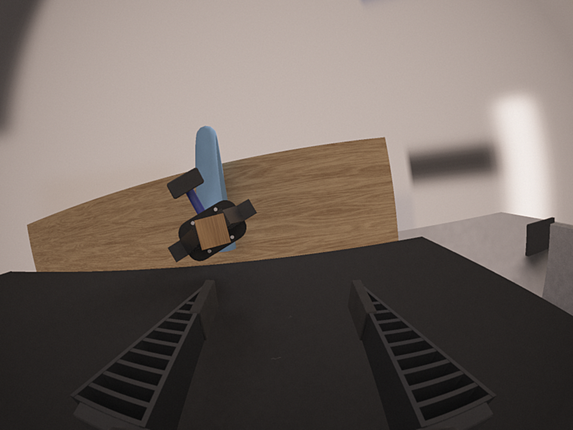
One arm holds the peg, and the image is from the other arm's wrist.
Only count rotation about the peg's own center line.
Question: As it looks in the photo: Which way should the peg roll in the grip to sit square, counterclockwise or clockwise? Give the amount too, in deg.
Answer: counterclockwise, 16°
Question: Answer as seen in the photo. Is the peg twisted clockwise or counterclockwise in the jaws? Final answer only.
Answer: clockwise
